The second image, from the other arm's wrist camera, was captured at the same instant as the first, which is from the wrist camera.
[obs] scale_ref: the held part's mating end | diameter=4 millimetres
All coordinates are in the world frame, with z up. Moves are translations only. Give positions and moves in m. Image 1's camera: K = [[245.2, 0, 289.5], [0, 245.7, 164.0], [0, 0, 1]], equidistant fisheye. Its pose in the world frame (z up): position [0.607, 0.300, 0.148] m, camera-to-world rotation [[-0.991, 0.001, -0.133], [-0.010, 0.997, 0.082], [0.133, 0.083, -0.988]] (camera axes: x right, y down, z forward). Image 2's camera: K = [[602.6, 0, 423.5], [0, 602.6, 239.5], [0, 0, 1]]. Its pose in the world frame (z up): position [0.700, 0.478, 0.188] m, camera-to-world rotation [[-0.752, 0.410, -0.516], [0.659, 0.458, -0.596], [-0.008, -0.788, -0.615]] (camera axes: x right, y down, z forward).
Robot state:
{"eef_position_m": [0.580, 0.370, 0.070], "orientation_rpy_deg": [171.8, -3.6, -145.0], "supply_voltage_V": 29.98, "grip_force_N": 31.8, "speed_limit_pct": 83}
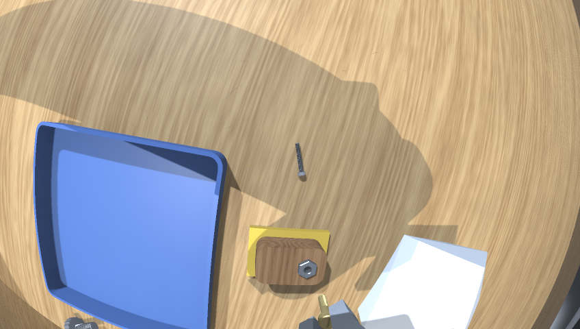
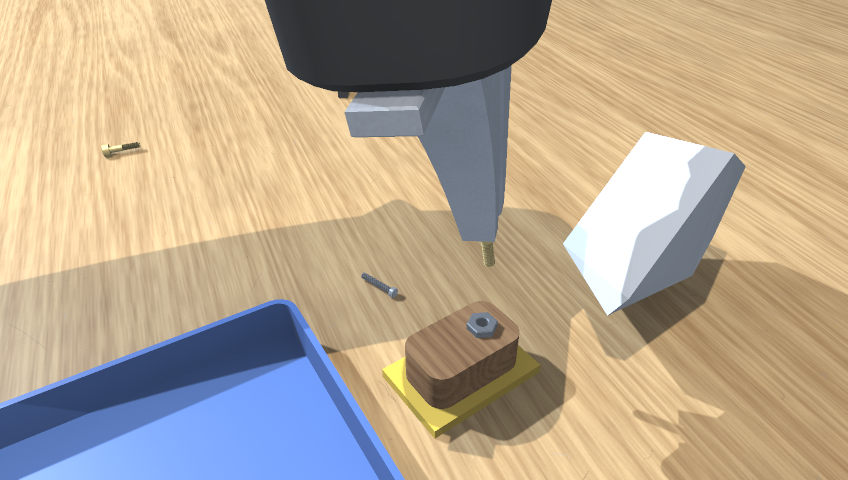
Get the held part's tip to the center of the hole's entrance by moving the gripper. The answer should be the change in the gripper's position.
[0.001, 0.000, -0.028]
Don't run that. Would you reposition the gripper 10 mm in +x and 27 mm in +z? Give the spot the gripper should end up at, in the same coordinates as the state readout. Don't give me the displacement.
[0.590, 0.370, 0.097]
